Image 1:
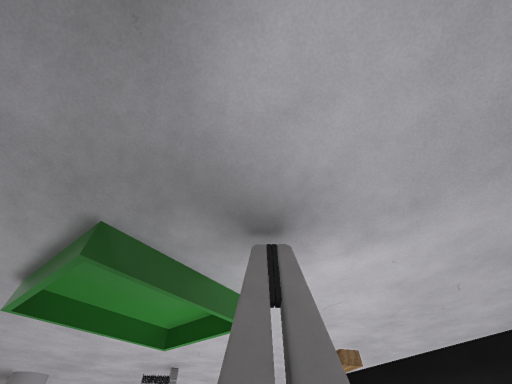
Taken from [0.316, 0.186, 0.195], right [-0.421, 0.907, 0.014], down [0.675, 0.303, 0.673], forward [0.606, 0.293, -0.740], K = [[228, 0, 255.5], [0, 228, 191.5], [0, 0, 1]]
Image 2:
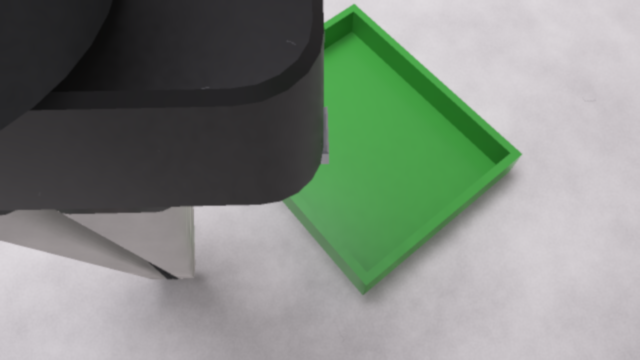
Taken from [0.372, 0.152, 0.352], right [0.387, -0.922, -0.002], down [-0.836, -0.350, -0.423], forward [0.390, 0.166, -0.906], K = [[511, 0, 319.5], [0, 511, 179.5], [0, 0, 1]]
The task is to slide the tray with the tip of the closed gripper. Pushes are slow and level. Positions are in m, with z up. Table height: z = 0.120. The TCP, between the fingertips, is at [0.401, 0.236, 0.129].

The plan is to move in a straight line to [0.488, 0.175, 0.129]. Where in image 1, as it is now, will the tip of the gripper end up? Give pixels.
[128, 295]

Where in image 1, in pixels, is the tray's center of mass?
[143, 299]

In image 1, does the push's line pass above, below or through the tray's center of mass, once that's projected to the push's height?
Above it

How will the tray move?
It slides, and turns counterclockwise by about 20° (seen from above).

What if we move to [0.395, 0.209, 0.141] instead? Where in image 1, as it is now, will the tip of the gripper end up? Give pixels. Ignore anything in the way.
[222, 251]

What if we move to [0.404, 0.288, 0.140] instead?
[356, 290]

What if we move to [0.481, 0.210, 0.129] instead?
[183, 300]

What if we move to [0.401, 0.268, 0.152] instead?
[335, 305]

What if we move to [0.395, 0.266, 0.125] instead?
[325, 249]
